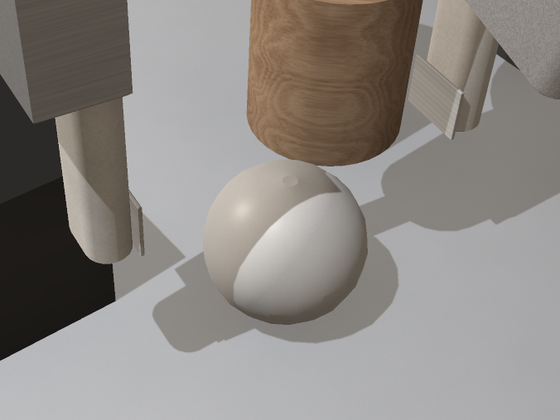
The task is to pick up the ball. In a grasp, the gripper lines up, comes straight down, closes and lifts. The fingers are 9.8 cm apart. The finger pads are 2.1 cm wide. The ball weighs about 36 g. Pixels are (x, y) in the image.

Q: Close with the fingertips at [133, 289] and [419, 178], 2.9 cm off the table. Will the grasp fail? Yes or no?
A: No
